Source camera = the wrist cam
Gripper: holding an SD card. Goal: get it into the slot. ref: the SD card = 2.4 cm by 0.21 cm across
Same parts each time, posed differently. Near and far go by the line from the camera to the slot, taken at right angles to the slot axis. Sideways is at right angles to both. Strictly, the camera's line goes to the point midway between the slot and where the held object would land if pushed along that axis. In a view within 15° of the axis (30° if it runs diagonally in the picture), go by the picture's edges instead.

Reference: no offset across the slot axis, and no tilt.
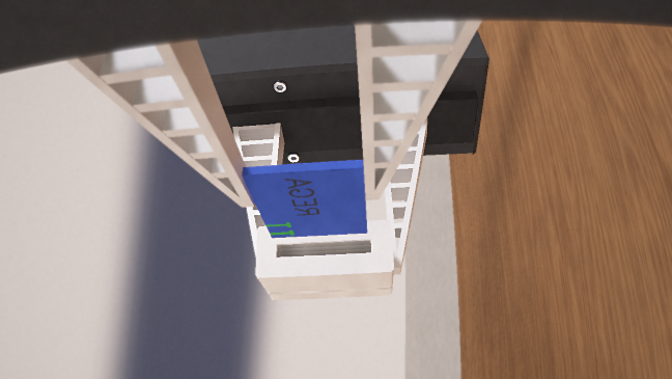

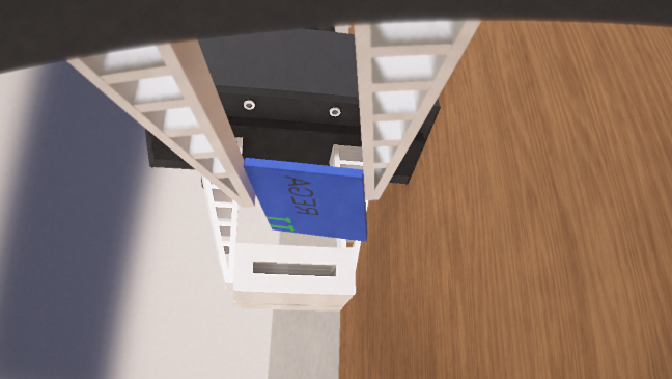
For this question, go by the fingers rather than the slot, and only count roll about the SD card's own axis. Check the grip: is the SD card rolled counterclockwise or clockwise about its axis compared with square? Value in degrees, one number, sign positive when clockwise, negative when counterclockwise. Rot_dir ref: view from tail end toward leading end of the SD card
11
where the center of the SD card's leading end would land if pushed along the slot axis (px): (303, 269)
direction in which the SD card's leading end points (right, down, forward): [0.06, 0.45, 0.89]

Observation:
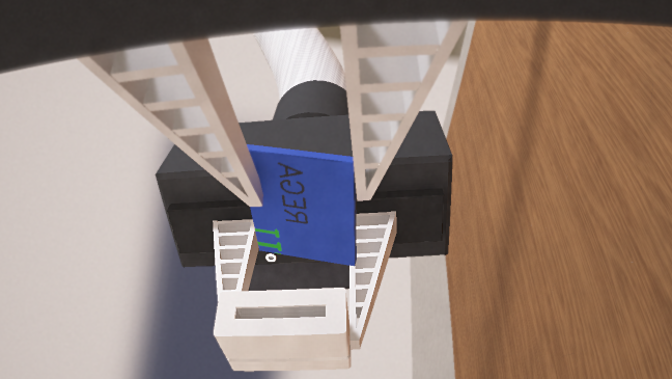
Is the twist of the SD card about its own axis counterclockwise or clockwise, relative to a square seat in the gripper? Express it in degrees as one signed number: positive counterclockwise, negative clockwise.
-13
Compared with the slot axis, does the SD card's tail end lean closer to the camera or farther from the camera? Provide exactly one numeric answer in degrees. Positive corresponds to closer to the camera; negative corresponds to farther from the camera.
-1
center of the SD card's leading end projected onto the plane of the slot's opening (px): (317, 307)
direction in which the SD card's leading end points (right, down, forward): [0.02, 0.72, 0.70]

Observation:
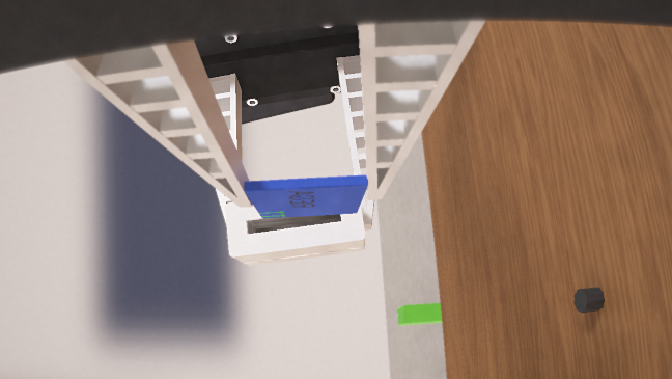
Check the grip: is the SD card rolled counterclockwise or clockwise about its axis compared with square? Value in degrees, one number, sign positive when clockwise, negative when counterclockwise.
-1
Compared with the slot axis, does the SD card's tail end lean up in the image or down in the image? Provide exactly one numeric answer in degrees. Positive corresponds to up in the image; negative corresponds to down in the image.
-2
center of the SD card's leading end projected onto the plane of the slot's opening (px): (312, 218)
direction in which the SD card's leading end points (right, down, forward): [-0.05, 0.20, 0.98]

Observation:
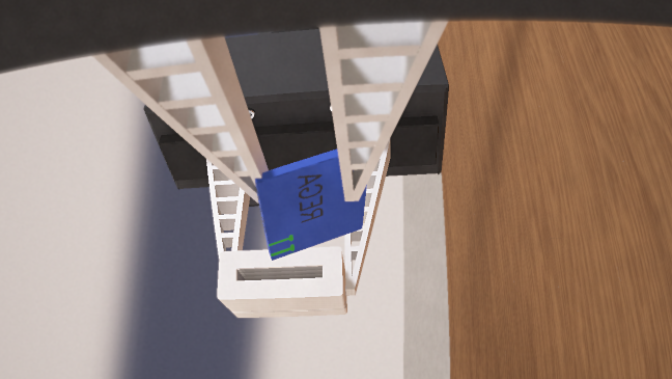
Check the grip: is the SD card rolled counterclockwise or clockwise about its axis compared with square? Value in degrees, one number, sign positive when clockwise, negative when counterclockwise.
-22
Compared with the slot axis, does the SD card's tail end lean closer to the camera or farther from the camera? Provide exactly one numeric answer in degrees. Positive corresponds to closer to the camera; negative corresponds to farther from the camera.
-5
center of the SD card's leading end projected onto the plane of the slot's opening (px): (325, 272)
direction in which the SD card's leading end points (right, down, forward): [-0.03, 0.56, 0.83]
